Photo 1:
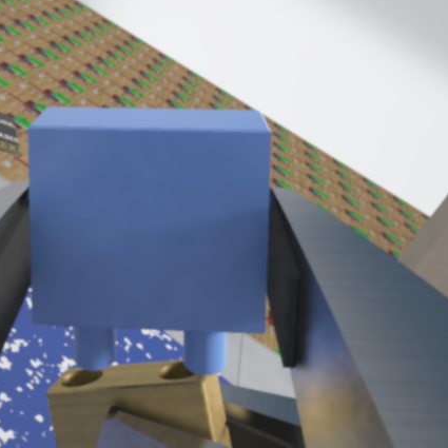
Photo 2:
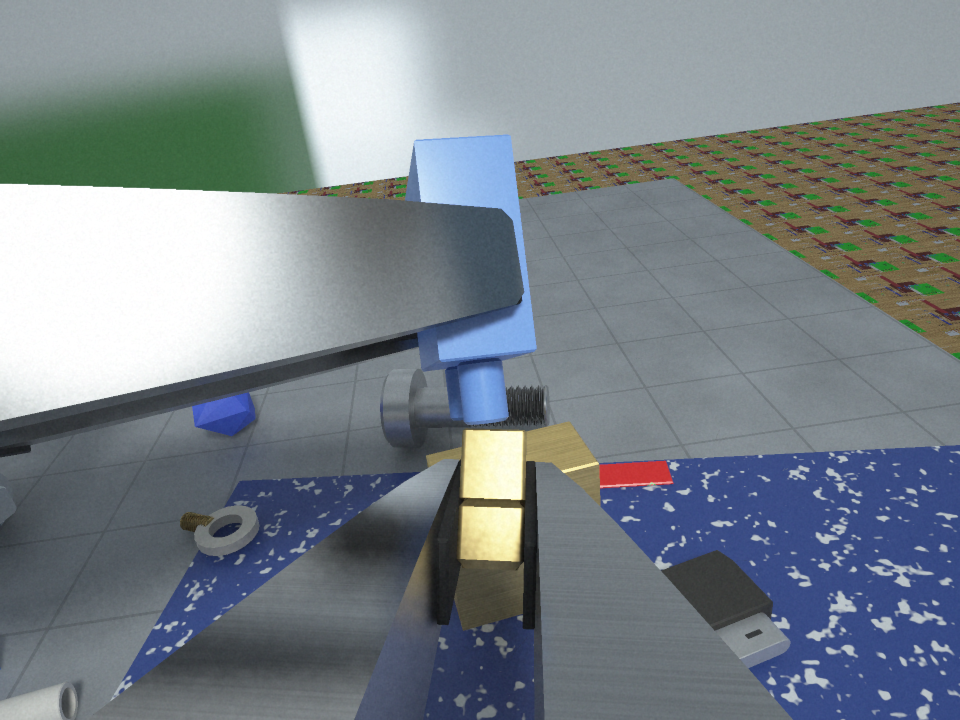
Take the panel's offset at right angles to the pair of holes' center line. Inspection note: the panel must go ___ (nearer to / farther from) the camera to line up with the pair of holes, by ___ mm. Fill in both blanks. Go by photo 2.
Farther from, 6 mm
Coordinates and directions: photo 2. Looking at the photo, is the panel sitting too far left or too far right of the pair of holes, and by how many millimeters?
Too far left, 4 mm
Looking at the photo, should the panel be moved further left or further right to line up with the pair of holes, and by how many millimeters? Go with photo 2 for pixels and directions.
Further right, 4 mm
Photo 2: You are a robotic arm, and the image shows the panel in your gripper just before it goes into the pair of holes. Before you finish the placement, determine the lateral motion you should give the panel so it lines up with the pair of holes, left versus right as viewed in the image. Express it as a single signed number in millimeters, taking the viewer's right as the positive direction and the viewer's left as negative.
+4 mm
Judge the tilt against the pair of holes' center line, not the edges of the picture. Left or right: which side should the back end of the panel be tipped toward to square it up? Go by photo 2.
Right
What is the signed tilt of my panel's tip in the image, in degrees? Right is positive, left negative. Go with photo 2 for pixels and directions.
8.9°
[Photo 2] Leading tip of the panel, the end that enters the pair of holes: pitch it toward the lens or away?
Toward the lens
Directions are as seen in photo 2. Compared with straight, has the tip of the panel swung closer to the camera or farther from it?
farther
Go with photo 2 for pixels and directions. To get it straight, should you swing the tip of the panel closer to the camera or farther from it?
closer
